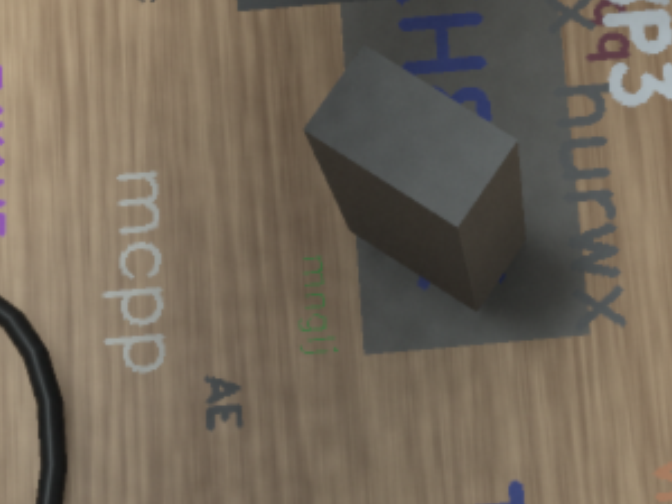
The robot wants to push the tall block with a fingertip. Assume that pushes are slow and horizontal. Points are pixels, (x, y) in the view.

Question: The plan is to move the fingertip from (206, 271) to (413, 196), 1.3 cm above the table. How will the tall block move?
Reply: It slides, and turns clockwise by about 35° (seen from above).

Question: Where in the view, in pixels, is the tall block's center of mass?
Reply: (425, 189)

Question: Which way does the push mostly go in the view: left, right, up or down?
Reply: right
